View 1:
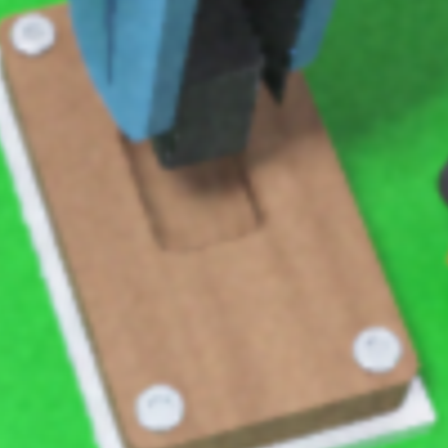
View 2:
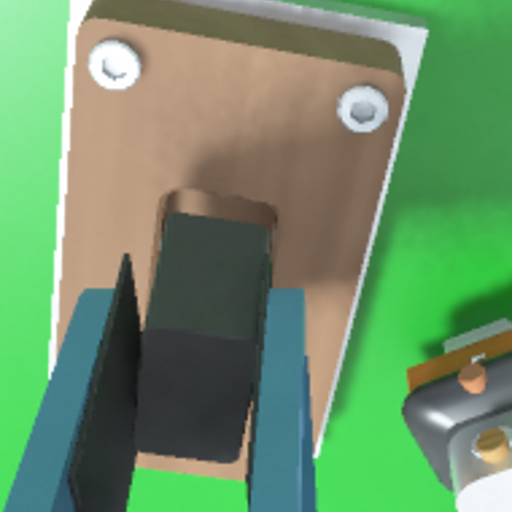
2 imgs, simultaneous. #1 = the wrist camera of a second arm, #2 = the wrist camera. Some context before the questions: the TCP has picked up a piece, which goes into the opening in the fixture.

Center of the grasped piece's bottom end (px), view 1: [183, 97]
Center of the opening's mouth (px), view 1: [191, 171]
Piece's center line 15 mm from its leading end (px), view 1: [190, 41]
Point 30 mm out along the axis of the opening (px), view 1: [201, 51]
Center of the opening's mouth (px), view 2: [212, 268]
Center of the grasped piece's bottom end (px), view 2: [210, 281]
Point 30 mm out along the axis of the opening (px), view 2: [193, 400]
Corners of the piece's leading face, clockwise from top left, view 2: [167, 208], [272, 225], [249, 346], [153, 332]
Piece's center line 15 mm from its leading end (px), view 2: [199, 355]
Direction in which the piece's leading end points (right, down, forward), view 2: [0.00, -0.64, 0.77]
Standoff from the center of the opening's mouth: 11.4 mm
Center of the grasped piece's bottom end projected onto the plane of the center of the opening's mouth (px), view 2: [216, 237]
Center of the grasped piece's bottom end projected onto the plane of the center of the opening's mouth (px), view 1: [180, 141]

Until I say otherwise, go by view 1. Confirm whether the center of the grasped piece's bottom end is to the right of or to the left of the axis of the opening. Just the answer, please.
Left

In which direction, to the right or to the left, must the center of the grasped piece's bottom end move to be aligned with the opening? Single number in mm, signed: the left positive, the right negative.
-2.1

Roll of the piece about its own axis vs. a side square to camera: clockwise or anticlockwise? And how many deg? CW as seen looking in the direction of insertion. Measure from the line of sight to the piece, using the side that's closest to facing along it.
23.5° anticlockwise

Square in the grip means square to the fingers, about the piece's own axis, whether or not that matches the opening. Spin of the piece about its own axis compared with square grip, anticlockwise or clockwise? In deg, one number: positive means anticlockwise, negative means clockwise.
-11.0

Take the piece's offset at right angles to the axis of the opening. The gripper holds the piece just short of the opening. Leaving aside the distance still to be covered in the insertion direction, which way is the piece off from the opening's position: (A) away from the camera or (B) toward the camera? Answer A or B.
A

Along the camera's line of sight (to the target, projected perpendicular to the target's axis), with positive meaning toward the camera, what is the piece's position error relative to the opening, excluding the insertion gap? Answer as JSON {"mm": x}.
{"mm": -5.2}

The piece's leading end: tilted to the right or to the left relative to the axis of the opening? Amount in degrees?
1.7° left

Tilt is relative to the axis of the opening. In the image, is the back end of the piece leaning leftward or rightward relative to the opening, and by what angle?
Rightward, 1.7°

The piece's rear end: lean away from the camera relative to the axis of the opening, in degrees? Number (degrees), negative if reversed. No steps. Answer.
-4.3

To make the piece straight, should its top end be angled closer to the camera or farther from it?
It should be angled farther from the camera.

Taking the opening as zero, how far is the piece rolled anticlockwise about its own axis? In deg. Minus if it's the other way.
0.3
